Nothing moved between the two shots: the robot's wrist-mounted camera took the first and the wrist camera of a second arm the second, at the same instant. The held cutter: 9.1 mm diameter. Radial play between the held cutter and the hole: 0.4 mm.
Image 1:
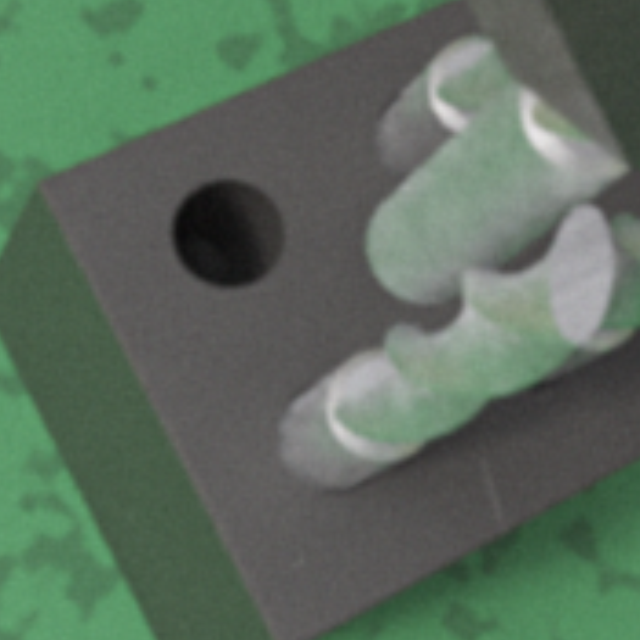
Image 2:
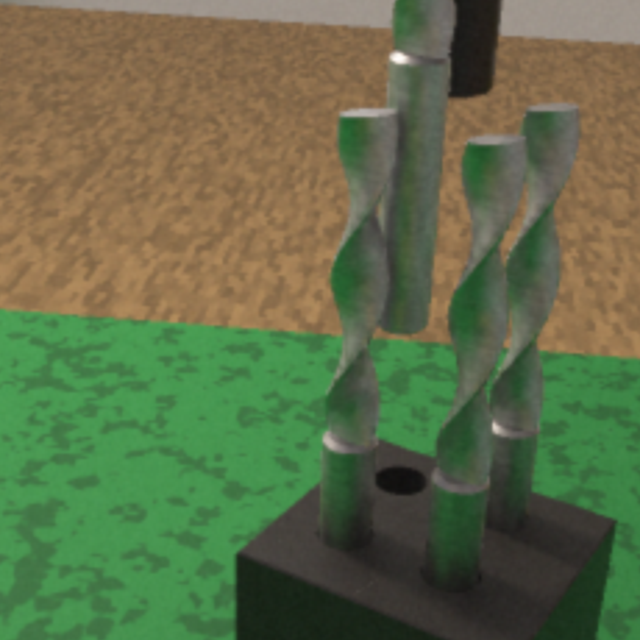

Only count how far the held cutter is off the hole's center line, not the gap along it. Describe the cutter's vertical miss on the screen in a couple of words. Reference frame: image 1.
Too far down

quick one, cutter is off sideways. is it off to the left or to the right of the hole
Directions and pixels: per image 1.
to the right
